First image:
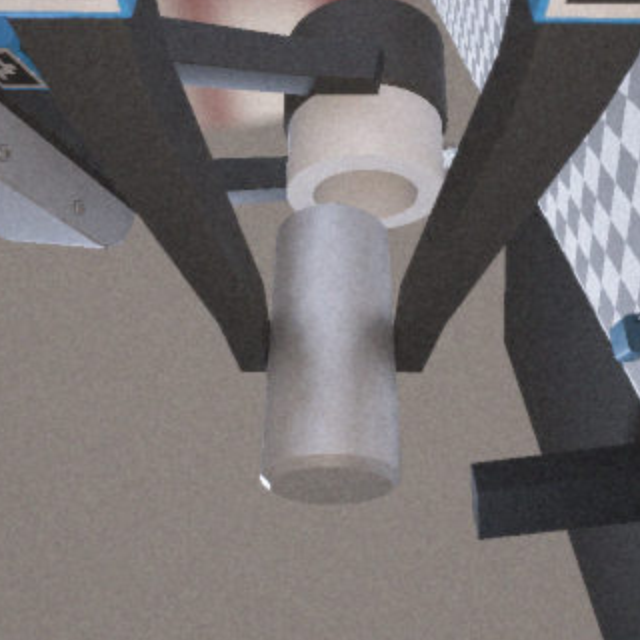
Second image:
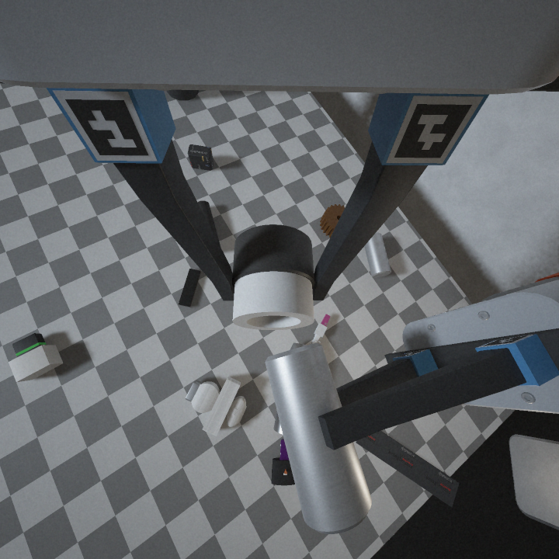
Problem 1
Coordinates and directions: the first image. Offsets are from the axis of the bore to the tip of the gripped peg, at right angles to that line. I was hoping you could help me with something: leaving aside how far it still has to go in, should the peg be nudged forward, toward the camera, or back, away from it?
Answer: back
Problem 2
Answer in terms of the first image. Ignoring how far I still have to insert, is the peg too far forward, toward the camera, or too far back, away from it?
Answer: It's too far forward.
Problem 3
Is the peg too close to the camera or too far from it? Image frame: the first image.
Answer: Too close
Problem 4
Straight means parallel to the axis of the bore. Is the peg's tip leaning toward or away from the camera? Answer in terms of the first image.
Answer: It's leaning away from the camera.
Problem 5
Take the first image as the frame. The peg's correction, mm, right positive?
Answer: 8 mm
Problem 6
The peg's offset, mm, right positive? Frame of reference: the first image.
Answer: -8 mm
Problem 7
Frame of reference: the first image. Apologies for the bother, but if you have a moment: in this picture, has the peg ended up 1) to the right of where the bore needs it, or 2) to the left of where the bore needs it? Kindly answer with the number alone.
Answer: 2
